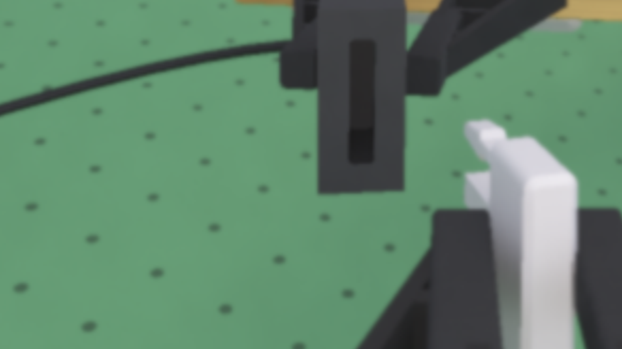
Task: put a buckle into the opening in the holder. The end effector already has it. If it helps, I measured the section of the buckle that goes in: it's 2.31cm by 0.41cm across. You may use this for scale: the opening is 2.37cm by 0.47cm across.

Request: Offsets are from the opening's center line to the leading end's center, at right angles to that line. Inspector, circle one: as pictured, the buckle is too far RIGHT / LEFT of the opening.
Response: Right
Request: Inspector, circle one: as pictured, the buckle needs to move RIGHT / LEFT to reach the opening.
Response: Left
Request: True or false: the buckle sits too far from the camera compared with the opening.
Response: True
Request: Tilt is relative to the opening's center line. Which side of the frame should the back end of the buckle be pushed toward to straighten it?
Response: Left
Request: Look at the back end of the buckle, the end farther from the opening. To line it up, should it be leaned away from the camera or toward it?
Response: Away
